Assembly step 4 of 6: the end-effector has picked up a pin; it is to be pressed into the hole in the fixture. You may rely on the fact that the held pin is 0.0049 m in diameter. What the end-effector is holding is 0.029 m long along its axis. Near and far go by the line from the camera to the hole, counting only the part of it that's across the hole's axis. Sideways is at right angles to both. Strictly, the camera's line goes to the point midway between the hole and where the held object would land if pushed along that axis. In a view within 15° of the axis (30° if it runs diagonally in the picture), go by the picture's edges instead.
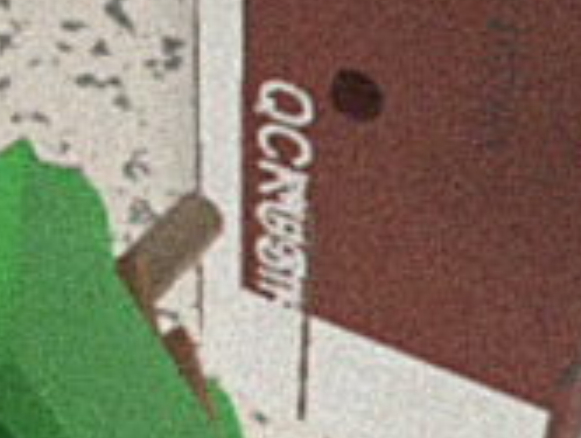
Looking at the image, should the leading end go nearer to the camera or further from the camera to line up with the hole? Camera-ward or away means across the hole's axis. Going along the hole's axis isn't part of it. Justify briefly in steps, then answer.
Leading end at (200, 215), hole at (355, 96)
Gap along the axis ≈ 19.6 mm
Pushed straight in, it lands at (312, 96)
Its miss has a component of 28.3 px further from the camera
Scale that way ≈ 8.1 px/mm
Offset = 28.3 / 8.1 = 3.5 mm
Final answer: Nearer
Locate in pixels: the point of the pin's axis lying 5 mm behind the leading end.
(168, 248)
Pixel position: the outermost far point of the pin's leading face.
(188, 228)
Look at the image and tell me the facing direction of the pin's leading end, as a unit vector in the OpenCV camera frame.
[0.62, -0.59, 0.53]
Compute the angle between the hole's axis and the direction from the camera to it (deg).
43
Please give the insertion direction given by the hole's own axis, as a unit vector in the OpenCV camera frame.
[0.61, -0.59, 0.53]
